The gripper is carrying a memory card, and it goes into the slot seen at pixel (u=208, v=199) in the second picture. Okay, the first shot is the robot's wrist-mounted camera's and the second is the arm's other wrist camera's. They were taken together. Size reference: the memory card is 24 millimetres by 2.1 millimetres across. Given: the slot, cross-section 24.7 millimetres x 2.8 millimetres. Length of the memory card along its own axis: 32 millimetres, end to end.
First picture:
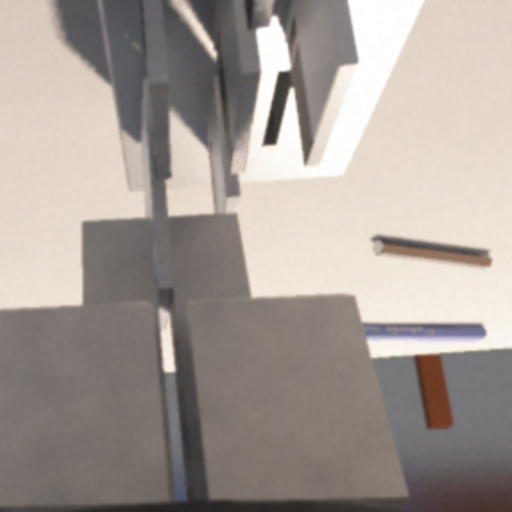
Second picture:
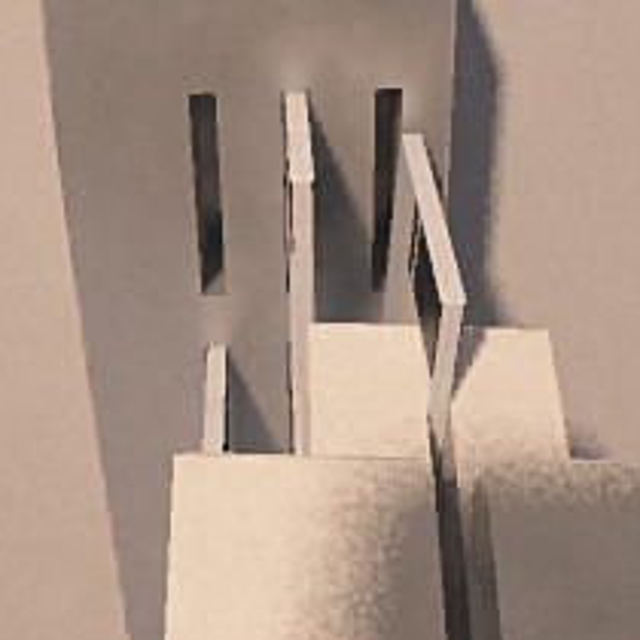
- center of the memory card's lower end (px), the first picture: (148, 117)
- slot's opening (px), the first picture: (277, 111)
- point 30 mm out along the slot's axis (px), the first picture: (300, 289)
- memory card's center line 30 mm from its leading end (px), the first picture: (161, 298)
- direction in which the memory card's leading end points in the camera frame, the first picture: [-0.02, -0.94, 0.33]
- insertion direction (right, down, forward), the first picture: [-0.02, -0.94, 0.33]
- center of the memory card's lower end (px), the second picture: (400, 233)
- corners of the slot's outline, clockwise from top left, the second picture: (188, 94), (215, 93), (226, 295), (201, 296)
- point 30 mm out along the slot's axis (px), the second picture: (197, 364)
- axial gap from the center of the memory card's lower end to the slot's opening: 1.2 mm
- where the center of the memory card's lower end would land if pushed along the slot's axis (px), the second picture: (399, 228)
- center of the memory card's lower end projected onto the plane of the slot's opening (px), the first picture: (148, 111)
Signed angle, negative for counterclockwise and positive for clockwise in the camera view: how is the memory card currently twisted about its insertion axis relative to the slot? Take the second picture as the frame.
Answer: 4°
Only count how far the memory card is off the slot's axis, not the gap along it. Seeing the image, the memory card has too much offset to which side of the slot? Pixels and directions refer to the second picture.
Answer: The right
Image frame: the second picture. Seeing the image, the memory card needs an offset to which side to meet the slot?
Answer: The left
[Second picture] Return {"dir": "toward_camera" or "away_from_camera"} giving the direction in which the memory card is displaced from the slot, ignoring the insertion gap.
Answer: {"dir": "away_from_camera"}
